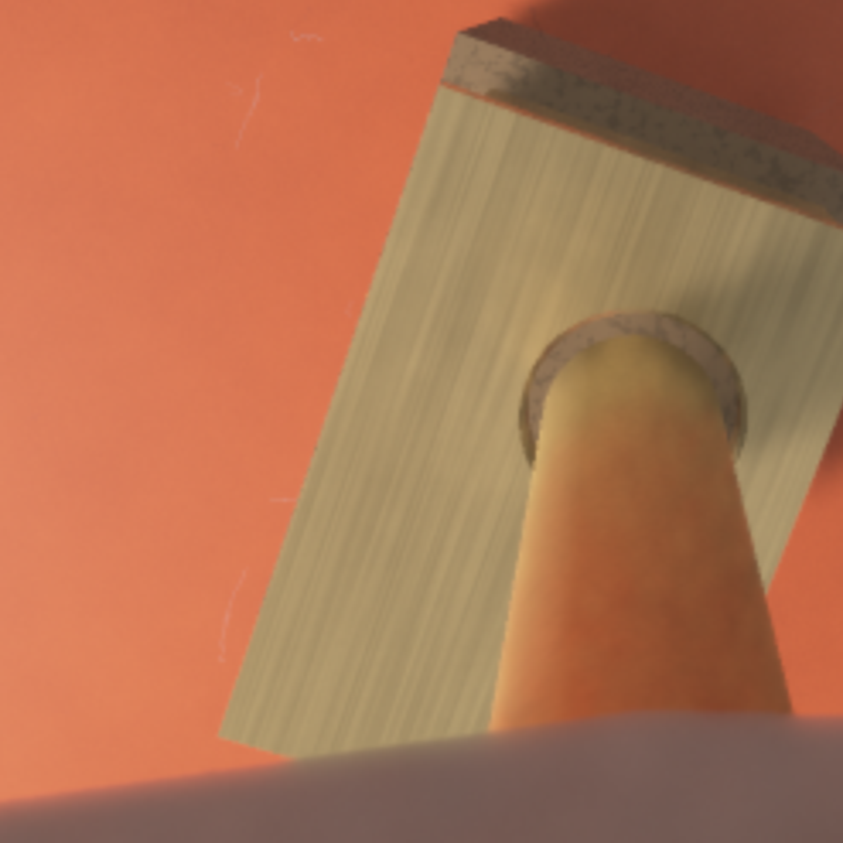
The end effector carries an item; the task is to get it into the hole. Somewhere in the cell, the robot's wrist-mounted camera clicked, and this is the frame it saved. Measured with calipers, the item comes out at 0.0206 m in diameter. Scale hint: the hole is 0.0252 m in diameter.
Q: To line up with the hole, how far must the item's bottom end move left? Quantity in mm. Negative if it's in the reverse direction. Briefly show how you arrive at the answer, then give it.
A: Leading end at [632, 421], hole at [634, 419]
Gap along the axis ≈ 1.4 mm
Pushed straight in, it lands at [632, 417]
Its miss has a component of 2.0 px left
Scale that way ≈ 8.58 px/mm
Offset = 2.0 / 8.58 = 0.2 mm
Final answer: -0.2

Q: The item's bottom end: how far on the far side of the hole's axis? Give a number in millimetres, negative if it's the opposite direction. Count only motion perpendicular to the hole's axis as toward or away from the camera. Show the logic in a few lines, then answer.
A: Leading end at [632, 421], hole at [634, 419]
Gap along the axis ≈ 1.4 mm
Pushed straight in, it lands at [632, 417]
Its miss has a component of 2.1 px towards the camera
Scale that way ≈ 8.2 px/mm
Offset = 2.1 / 8.2 = 0.3 mm
Final answer: -0.3

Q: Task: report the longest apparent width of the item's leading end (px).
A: 178 px

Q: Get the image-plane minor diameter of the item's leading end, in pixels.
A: 169 px

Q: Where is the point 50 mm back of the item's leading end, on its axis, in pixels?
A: [639, 628]

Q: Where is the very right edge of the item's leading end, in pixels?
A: [720, 417]

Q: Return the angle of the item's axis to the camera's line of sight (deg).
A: 19 degrees

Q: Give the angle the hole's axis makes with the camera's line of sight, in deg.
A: 19 degrees
